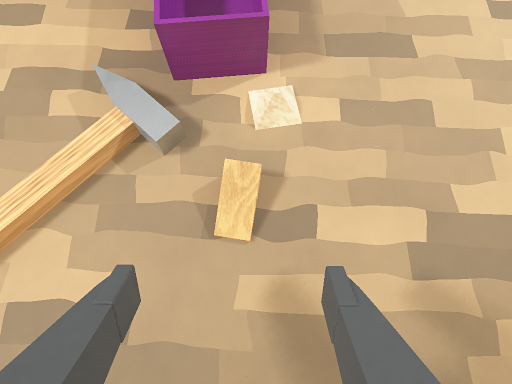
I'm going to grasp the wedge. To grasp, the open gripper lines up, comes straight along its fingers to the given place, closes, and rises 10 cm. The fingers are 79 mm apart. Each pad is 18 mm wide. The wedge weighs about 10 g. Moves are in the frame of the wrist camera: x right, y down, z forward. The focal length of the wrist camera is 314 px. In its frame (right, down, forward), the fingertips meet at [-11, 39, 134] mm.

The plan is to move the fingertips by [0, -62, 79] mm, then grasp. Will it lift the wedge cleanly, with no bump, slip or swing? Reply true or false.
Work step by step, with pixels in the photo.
Open fingertips: [182, 158] and [298, 158]
Their height above the table: 24 mm
Way in: clear.
The fingers overlap it by 5 mm from their tips.
Width at the pads: 25 mm
Once gripped, the pads press on it head-on.
Weight: about 10 g
Center of mass: [239, 193]
The pads can hold that.
Answer: true

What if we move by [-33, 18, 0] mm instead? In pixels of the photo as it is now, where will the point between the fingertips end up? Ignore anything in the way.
[153, 325]

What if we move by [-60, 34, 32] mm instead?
[122, 329]

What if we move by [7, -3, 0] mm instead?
[247, 277]
